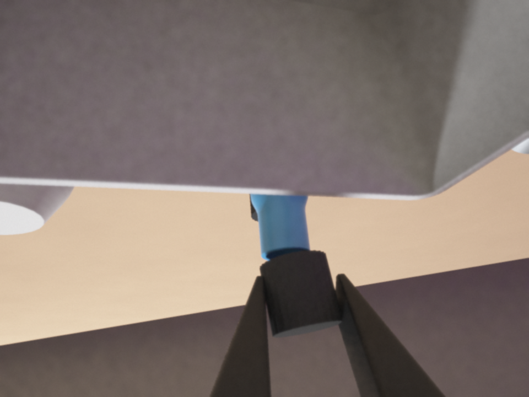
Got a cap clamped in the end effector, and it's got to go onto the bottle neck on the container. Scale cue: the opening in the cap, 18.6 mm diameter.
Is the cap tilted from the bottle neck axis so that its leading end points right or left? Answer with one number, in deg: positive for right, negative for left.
-6
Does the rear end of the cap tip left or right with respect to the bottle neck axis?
Right
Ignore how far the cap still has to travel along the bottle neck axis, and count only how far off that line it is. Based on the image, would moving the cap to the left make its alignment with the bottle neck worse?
No
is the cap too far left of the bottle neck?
no
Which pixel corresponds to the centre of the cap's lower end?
(292, 261)
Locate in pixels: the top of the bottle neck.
(285, 255)
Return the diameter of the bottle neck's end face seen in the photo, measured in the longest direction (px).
50
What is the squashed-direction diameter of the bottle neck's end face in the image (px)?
13
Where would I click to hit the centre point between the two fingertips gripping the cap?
(299, 293)
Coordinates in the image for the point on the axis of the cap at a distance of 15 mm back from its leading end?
(302, 303)
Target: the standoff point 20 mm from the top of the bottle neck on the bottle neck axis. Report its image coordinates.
(291, 311)
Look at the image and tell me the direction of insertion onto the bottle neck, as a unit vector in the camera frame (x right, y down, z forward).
[-0.08, -0.92, 0.38]
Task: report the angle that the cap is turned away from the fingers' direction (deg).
46
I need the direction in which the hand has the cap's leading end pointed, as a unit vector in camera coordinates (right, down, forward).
[-0.19, -0.90, 0.39]
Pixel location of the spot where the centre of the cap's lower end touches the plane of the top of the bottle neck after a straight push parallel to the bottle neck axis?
(291, 253)
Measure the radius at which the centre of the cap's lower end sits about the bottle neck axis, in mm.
3
